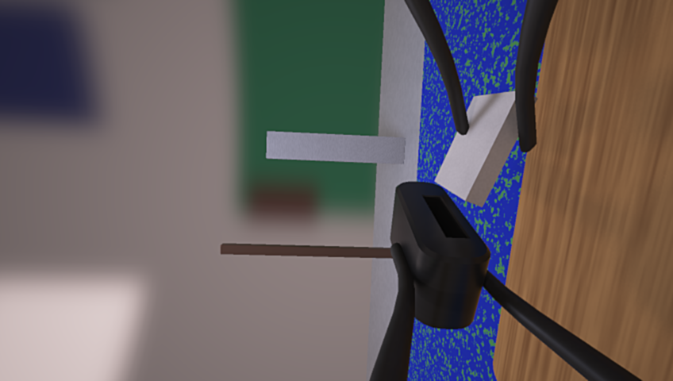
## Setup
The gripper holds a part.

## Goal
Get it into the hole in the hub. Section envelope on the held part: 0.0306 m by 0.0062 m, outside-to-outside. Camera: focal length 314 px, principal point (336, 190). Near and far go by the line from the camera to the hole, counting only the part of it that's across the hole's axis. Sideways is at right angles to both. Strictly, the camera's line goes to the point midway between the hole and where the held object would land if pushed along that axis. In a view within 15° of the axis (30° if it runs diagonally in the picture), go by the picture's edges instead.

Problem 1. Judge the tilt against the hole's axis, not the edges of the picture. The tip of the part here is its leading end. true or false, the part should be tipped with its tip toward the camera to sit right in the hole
false

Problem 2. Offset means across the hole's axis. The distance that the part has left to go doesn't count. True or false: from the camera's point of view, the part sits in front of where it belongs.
False

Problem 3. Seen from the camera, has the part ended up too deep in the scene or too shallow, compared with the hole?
Too deep

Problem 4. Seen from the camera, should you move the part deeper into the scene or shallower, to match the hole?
Shallower

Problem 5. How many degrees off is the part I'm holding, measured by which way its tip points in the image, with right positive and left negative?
-14°

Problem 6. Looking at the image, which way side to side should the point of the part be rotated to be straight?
Right

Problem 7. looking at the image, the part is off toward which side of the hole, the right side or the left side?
the right side

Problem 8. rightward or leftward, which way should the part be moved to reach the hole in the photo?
leftward
